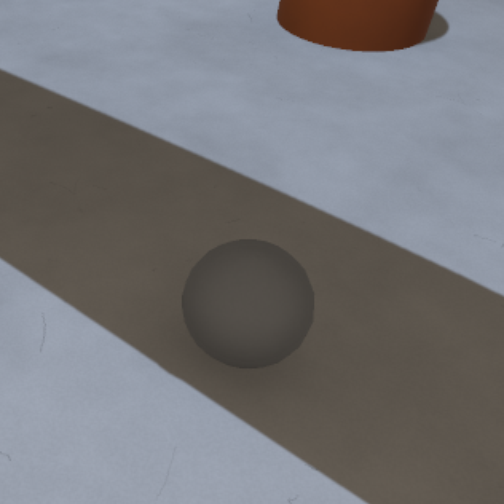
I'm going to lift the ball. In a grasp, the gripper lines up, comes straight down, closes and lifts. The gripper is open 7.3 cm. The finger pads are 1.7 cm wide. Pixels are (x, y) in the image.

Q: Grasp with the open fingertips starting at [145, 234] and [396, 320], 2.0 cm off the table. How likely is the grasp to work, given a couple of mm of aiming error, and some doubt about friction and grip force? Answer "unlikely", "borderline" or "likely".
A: likely
